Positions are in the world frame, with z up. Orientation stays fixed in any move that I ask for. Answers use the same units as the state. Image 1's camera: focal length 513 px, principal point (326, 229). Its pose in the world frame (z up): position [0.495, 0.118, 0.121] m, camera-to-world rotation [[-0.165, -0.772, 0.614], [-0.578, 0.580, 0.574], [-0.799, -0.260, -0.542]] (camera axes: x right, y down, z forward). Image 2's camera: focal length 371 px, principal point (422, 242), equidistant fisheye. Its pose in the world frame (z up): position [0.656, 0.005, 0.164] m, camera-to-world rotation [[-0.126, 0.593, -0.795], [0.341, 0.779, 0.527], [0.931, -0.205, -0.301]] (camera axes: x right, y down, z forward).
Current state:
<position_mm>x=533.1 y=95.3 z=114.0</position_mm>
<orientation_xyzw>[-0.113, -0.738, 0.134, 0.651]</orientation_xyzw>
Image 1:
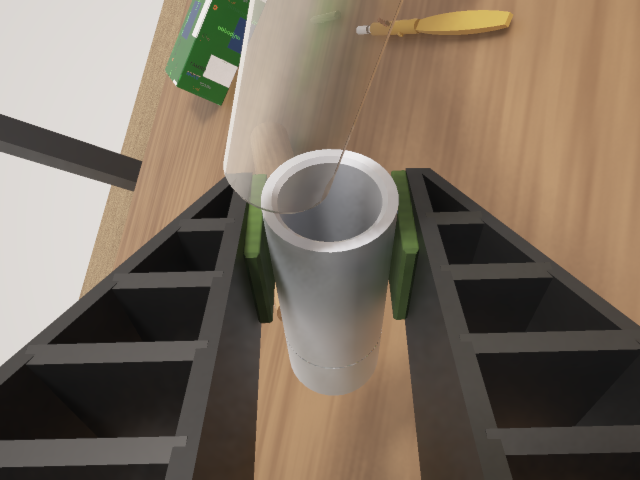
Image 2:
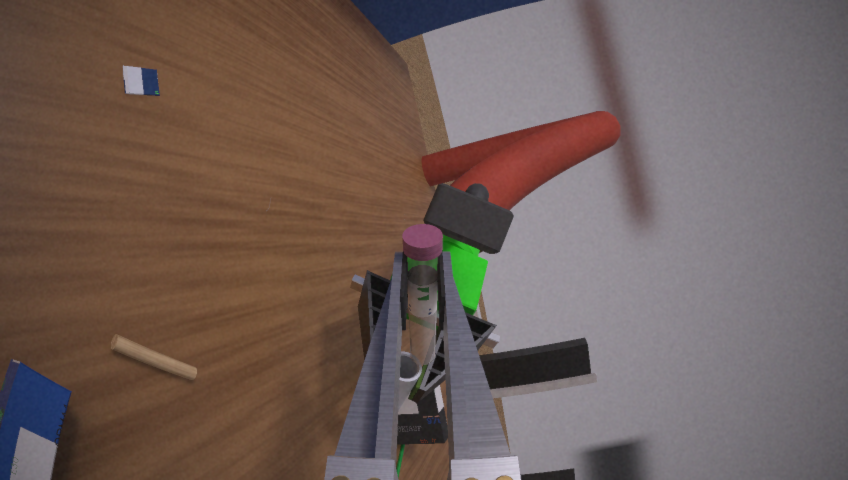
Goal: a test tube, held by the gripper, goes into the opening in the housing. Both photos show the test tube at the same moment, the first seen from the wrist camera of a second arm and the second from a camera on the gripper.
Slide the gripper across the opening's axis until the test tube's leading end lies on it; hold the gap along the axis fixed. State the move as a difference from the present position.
x=3.6 y=-4.2 z=-5.5

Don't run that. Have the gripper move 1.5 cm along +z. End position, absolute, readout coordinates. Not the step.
x=533.1 y=95.3 z=129.0
